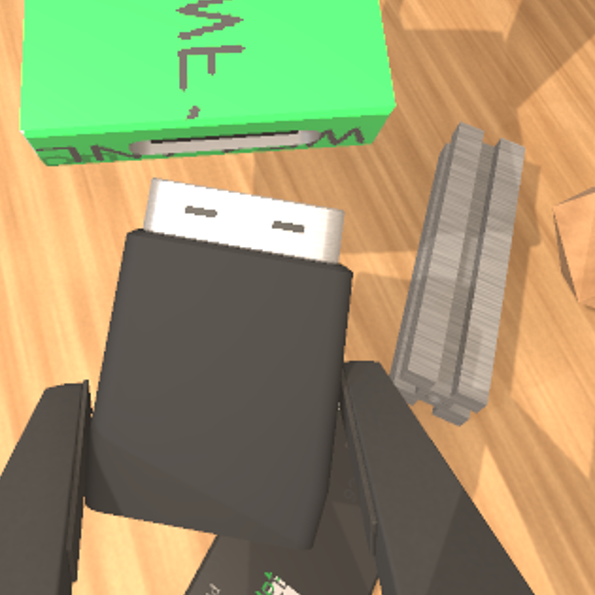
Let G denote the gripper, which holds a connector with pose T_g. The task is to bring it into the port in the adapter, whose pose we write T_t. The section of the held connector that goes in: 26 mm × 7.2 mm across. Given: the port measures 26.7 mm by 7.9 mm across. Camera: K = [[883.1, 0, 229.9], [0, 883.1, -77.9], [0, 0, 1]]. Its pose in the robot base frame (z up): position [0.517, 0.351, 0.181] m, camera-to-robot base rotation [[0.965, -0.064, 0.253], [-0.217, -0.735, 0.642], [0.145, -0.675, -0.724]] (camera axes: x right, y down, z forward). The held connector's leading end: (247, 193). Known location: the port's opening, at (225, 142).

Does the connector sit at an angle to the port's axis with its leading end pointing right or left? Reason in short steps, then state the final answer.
Leading end at (247, 193)
30 mm back along its center line: (209, 443)
If it were straight, that would be at (268, 454)
The difference has a component of 58.3 px left
At about 8.27 px/mm, that's 58.3 / 8.27 = 7.0 mm
Its back end leans asin(7.0 / 30) = 13° that way, so its leading end points right
Answer: right
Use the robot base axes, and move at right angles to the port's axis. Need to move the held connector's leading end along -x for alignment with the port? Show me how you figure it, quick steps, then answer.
Move right ≈ -2.6 mm, along [0.97, -0.15, 0.18]
Move farther from the camera ≈ 1.7 mm, along [0.21, 0.21, -0.95]
x: -2.6 × 0.97 + 1.7 × 0.21 = -2.2 mm
Answer: yes
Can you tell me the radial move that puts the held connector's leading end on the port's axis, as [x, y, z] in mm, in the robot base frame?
[-2.1, 0.8, -2.1]
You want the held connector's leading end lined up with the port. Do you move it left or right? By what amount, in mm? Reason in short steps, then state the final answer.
Leading end at (247, 193), port at (225, 142)
Gap along the axis ≈ 7.5 mm
Pushed straight in, it lands at (243, 138)
Its miss has a component of 18.6 px right
Scale that way ≈ 7.2 px/mm
Offset = 18.6 / 7.2 = 2.6 mm
Answer: left, 2.6 mm
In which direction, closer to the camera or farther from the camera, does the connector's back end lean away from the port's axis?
farther
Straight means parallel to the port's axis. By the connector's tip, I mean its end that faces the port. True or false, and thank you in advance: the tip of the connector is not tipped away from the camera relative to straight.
True
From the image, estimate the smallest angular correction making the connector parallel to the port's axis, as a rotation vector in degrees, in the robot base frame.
[-13, -1, 11]
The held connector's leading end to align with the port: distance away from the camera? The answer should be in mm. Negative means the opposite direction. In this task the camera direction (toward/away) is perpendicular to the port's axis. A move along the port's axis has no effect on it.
1.7
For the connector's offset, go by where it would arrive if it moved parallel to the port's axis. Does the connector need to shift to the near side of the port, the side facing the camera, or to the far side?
far
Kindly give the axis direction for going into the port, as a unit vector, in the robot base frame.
[0.11, 0.96, 0.24]
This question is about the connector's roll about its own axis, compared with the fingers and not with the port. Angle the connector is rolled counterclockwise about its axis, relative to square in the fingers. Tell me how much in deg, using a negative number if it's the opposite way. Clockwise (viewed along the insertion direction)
1
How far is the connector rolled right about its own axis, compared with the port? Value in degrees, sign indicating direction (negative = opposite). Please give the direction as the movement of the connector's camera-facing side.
0
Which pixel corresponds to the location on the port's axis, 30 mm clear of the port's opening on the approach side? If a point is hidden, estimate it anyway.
(241, 384)
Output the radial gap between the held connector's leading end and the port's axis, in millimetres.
3.1 mm
